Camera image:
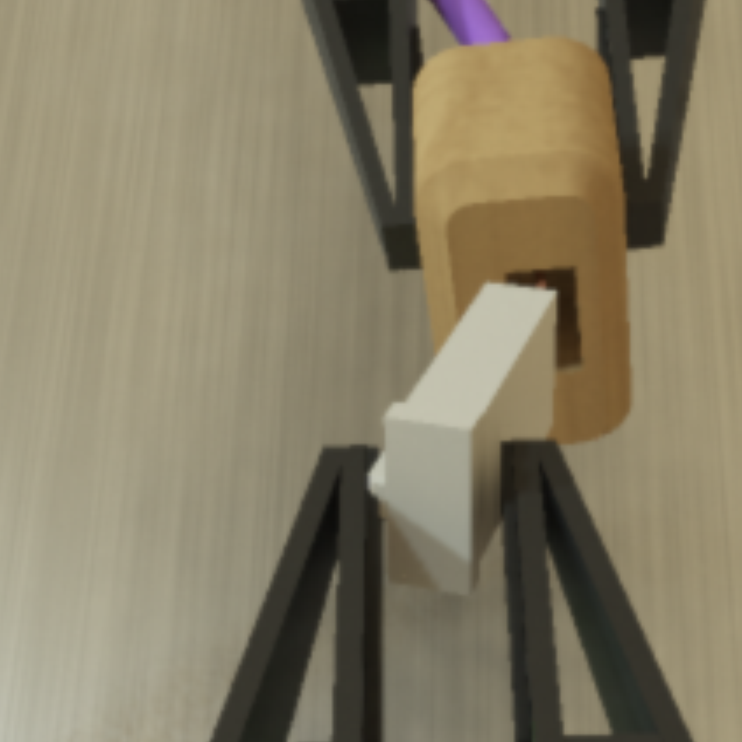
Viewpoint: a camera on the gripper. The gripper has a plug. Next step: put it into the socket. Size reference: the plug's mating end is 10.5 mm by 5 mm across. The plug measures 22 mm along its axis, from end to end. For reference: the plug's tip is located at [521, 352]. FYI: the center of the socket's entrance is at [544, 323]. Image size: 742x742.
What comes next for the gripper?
Swing the plug's rear end 16.8° right and 17.6° farther from the camera, pivoting on its tip. Turn it 3.1° counterclockwise, as seen from its rear end. Move the plug 1.8 mm right and 7.2 mm farther from the camera. Then guide it straight in.
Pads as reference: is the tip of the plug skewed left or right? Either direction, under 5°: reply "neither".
Right
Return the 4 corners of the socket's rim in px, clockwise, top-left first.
[503, 272], [575, 266], [582, 371], [514, 377]
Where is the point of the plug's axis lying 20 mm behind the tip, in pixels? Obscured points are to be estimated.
[436, 494]
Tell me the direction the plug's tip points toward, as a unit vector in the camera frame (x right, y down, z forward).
[0.31, -0.50, 0.81]
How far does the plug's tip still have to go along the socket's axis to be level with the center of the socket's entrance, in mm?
10.7 mm
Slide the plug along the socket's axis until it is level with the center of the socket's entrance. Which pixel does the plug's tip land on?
[514, 253]
